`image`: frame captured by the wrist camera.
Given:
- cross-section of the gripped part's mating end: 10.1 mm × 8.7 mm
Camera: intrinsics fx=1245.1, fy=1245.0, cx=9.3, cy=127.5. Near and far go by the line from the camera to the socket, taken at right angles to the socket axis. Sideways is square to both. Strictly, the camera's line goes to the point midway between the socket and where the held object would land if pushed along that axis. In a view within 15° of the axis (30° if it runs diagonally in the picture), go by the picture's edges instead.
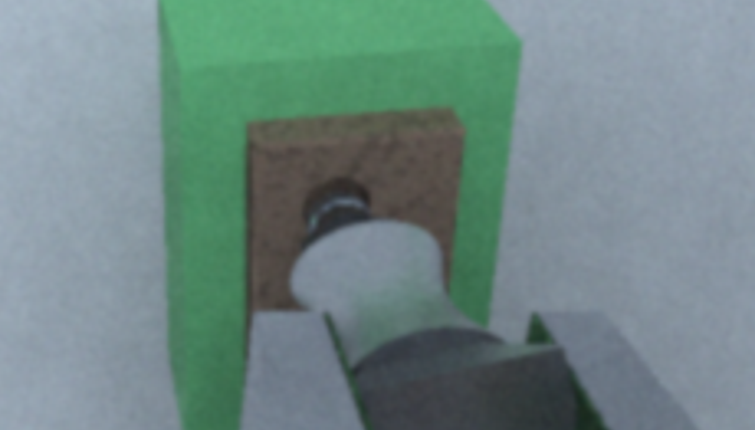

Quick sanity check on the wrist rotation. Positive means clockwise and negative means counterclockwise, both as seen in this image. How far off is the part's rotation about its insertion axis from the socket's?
-12°
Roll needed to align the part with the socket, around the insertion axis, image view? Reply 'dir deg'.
cw 12
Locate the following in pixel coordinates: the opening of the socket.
[337, 207]
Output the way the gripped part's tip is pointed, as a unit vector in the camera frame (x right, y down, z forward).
[0.05, -0.29, 0.96]
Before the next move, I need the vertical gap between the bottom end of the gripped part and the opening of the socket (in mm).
5.2 mm
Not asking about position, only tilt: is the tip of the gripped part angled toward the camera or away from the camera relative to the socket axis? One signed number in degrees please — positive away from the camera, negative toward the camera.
12
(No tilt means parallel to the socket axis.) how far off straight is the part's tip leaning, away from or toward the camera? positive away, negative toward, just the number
+12°
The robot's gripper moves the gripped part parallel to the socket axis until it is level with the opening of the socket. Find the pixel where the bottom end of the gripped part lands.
[329, 201]
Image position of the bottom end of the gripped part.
[337, 221]
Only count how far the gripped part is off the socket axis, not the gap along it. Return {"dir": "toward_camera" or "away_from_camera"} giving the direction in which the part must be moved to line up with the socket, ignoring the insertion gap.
{"dir": "away_from_camera"}
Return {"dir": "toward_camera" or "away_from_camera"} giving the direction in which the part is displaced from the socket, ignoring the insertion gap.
{"dir": "toward_camera"}
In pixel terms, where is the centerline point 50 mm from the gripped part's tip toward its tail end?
[438, 400]
